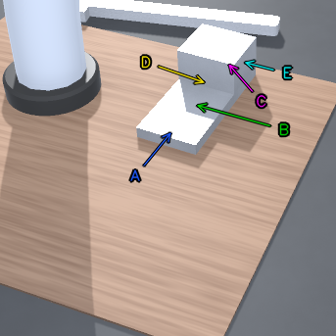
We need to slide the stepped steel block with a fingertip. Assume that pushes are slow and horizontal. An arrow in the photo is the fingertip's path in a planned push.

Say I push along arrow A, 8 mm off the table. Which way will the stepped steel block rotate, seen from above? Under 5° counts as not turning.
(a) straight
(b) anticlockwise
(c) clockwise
a

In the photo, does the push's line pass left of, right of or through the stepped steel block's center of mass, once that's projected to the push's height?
Through it
